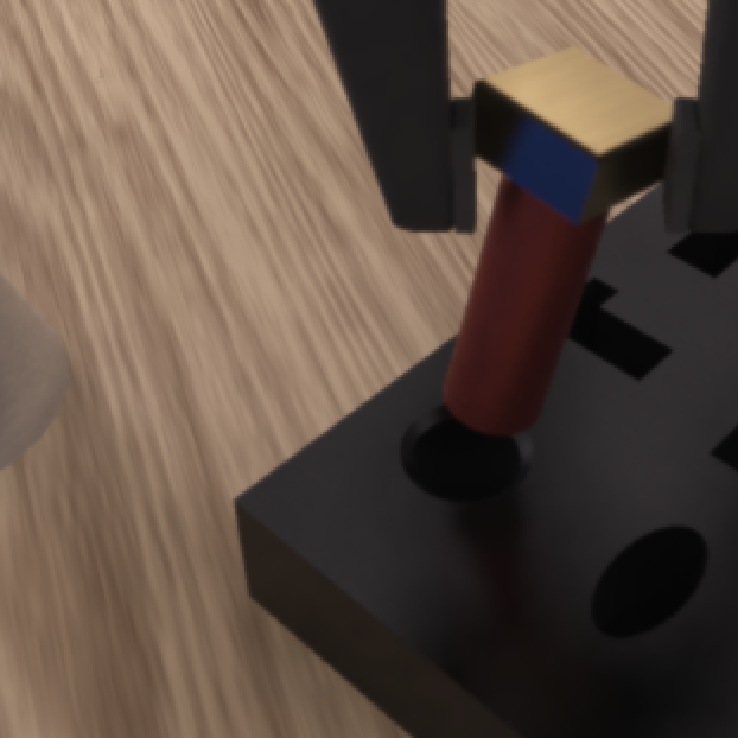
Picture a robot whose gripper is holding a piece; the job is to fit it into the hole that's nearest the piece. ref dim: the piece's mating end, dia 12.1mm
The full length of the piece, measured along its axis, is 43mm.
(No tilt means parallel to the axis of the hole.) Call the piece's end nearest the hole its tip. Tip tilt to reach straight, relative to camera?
3° away from the camera.
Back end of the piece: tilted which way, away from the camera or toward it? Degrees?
Away from the camera, 3°
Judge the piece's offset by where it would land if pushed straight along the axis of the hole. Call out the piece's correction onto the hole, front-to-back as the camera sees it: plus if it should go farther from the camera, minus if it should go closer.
+0.9 mm
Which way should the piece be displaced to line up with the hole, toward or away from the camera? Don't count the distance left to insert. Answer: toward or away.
away
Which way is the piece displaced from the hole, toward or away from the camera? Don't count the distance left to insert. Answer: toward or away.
toward
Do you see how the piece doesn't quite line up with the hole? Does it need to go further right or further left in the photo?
It needs to go further left.
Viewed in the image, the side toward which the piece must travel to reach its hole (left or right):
Left
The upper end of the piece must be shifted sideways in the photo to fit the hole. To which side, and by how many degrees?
Left, 11°
